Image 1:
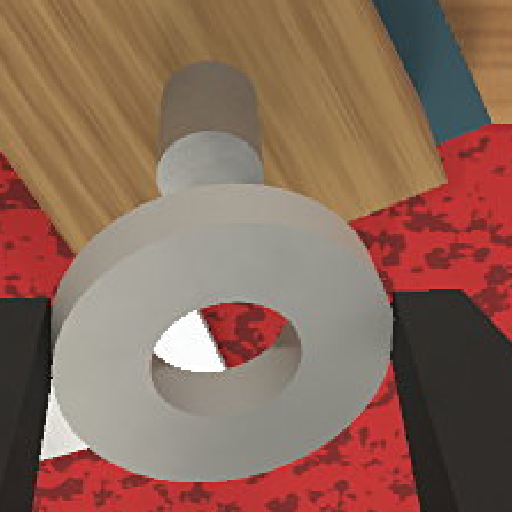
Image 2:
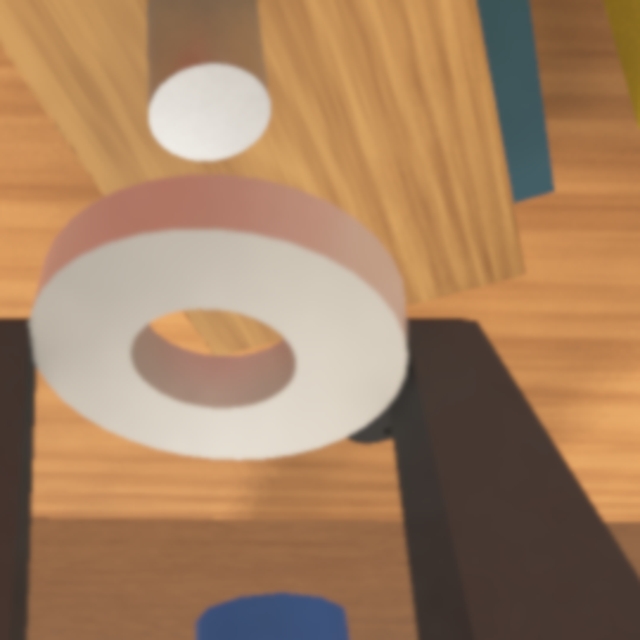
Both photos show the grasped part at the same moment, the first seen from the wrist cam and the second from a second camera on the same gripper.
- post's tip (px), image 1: (210, 176)
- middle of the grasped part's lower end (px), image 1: (216, 316)
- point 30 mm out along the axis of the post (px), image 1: (212, 376)
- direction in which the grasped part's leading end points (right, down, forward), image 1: [-0.15, -0.49, 0.86]
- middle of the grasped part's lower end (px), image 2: (218, 307)
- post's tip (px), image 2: (209, 114)
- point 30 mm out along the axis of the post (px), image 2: (229, 373)
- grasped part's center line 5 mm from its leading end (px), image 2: (213, 355)
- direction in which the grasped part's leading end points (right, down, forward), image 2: [0.14, -0.82, 0.55]
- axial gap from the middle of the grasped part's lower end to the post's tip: 23.1 mm
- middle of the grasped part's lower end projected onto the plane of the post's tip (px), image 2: (205, 118)
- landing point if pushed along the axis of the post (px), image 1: (213, 172)

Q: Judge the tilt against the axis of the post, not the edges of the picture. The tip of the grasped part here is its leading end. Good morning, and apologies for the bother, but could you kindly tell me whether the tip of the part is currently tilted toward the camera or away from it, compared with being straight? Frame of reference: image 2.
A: Away

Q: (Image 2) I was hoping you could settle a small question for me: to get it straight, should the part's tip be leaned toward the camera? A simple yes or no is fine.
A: Yes

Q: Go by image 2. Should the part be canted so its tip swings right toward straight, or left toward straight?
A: Left

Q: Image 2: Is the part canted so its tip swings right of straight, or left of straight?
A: Right

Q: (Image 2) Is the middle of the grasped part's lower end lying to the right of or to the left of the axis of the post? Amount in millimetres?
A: left, 0.4 mm

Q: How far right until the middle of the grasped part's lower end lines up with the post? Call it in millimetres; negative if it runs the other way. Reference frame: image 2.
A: 0.4

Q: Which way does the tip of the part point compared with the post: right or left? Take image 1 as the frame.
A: Left

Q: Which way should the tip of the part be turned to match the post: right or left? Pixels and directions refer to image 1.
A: Right
